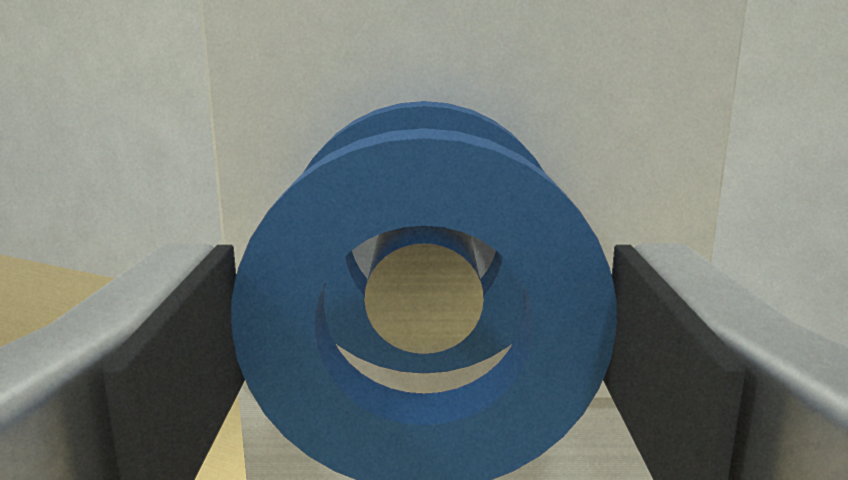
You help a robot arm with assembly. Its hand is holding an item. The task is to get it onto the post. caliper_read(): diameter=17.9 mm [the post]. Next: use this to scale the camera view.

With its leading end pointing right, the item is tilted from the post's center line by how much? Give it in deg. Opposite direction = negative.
0.0
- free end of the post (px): (424, 300)
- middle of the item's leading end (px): (424, 304)
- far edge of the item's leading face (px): (424, 455)
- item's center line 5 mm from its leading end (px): (424, 318)
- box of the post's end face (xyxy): [365, 244, 482, 353]
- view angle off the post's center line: 22.8°
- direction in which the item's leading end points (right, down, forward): [0.00, -0.30, 0.95]
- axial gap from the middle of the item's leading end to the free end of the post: 2 mm
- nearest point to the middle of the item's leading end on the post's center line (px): (424, 304)
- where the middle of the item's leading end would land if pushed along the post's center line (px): (424, 300)
